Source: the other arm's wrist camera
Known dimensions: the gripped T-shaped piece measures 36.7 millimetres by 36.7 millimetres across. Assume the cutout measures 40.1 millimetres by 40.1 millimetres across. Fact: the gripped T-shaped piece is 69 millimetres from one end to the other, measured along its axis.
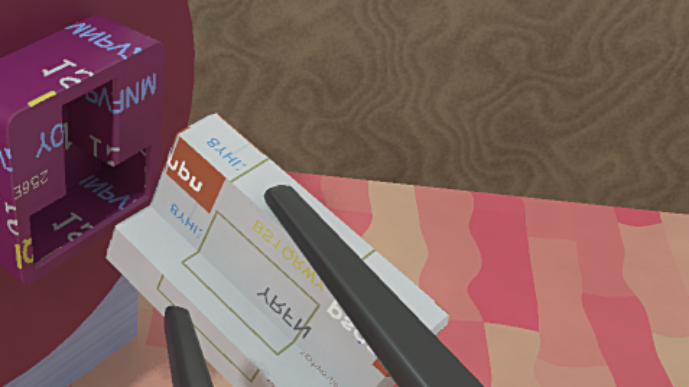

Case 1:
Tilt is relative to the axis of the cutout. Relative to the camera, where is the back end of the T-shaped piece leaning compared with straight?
Away from the camera

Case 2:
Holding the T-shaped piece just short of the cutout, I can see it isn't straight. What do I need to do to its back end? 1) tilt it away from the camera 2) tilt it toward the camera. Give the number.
2

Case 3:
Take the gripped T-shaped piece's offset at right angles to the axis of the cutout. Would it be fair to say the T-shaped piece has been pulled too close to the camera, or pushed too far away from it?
pushed

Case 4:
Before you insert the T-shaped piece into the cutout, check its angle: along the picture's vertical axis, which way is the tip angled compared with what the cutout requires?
Up

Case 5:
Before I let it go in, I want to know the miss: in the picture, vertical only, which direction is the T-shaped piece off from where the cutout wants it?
Up

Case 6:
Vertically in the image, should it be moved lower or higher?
Lower
